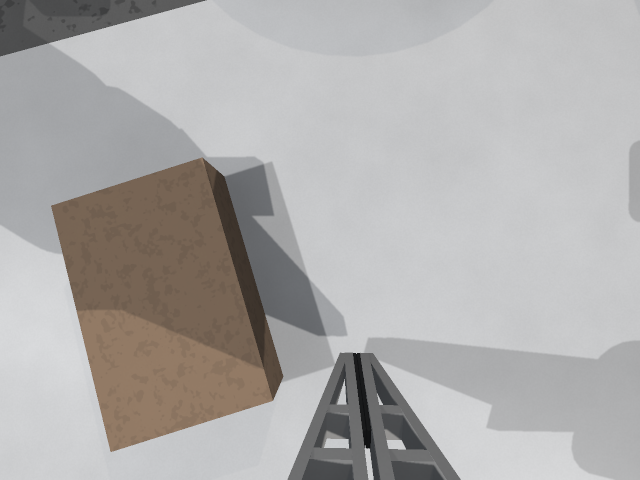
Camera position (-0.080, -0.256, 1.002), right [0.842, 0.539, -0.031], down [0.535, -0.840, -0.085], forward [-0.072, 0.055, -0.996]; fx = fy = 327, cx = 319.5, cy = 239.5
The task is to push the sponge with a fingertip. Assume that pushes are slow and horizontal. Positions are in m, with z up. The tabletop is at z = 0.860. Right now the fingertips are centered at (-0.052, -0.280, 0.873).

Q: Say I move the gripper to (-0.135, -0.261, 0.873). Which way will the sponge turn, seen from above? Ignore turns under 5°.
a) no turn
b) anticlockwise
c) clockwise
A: b
